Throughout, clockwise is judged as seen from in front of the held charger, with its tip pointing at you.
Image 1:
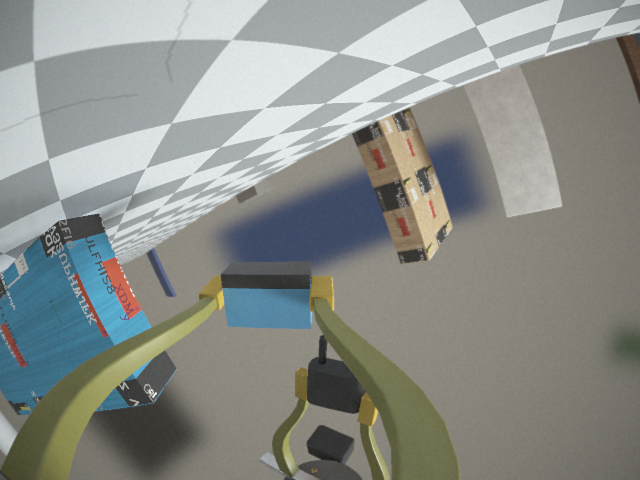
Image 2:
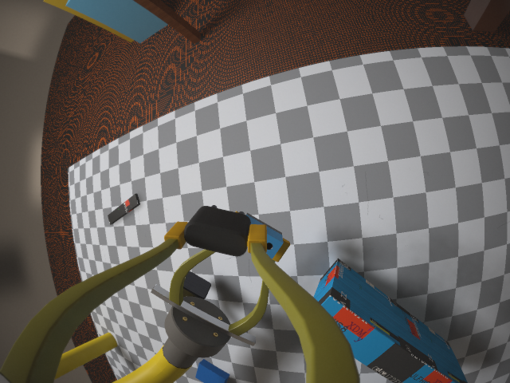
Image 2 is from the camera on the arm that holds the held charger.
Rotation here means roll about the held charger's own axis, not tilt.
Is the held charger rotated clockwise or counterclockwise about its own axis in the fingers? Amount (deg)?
12 degrees counterclockwise
